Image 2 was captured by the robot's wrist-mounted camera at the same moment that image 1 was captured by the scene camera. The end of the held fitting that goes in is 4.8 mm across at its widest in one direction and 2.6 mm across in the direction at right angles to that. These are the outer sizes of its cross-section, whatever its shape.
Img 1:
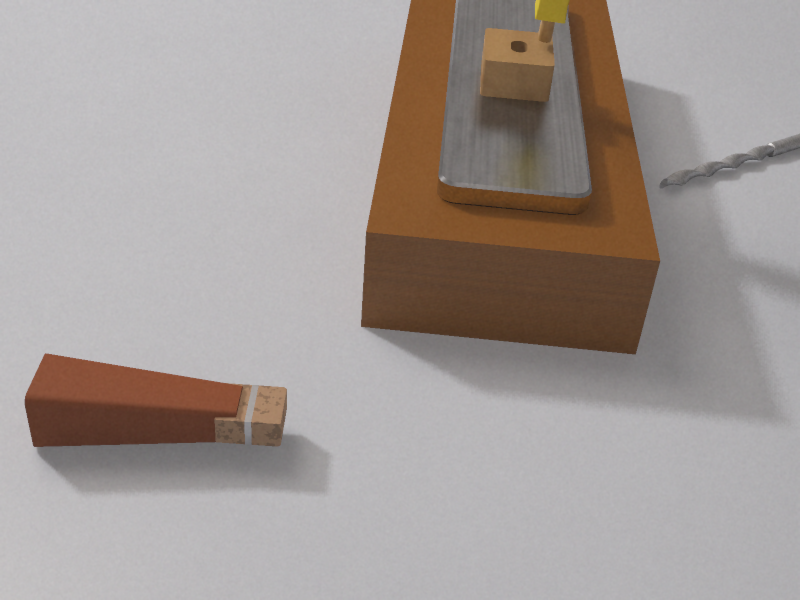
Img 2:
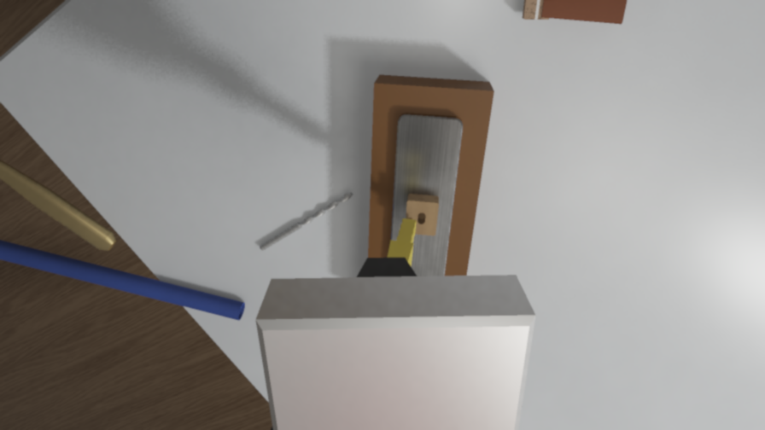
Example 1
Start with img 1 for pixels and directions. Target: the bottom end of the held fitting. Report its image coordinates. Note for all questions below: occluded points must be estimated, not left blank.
(544, 37)
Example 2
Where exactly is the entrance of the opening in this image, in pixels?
(519, 46)
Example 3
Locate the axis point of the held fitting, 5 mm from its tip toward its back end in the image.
(549, 13)
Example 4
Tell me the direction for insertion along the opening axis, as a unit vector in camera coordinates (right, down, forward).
[-0.06, 0.79, 0.61]
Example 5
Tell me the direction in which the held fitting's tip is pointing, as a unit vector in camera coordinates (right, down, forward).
[-0.11, 0.77, 0.63]
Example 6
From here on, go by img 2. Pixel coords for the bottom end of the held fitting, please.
(409, 222)
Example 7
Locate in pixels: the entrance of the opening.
(421, 218)
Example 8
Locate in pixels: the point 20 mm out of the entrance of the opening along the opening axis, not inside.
(419, 241)
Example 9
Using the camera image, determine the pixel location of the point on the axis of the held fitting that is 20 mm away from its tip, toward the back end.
(404, 243)
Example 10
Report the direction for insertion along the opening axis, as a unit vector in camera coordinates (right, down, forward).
[0.11, -0.46, 0.88]
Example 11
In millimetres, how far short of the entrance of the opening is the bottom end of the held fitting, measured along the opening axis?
1.7 mm
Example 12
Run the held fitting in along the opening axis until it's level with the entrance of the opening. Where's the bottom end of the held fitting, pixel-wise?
(410, 220)
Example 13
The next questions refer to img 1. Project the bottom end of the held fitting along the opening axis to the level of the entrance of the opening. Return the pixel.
(543, 45)
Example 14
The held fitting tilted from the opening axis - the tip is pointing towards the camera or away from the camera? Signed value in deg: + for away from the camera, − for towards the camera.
2
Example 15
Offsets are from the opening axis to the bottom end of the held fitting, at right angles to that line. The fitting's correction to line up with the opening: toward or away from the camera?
Toward
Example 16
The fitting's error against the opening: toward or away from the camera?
Away
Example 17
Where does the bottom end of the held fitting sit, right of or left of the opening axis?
Right
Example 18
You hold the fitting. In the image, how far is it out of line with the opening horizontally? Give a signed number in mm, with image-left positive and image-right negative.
-4.6 mm
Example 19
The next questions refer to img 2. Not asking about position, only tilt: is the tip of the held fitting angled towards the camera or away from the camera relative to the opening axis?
Away
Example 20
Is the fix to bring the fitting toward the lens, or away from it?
Toward the lens, 1.5 mm.
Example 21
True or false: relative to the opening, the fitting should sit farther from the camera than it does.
False
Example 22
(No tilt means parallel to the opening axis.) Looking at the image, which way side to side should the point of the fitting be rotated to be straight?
Left
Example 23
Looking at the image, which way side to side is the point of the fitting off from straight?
Right
